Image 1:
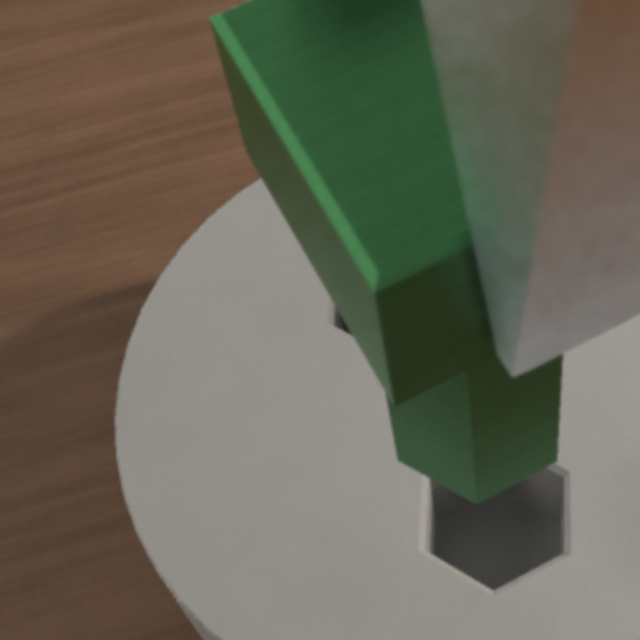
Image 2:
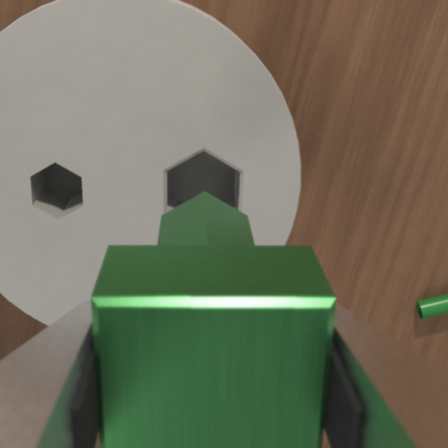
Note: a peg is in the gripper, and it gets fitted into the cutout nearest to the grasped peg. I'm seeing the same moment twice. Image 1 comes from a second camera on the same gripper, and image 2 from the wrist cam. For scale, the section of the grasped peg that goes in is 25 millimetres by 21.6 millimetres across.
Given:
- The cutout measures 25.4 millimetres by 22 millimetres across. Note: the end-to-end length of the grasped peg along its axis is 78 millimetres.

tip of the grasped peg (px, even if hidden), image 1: (478, 422)
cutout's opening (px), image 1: (495, 511)
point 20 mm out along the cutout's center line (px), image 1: (493, 462)
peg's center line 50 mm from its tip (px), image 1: (466, 227)
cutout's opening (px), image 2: (203, 193)
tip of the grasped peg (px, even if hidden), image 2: (204, 237)
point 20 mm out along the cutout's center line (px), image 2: (204, 213)
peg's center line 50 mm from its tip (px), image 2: (207, 323)
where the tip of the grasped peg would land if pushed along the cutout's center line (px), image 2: (201, 198)
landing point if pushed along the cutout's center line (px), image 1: (484, 513)

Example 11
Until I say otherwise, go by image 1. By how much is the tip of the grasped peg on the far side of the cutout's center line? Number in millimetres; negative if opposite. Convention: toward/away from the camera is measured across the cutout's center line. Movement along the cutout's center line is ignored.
-0.3

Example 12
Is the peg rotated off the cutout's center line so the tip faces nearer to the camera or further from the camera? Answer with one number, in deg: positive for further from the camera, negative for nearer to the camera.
-1
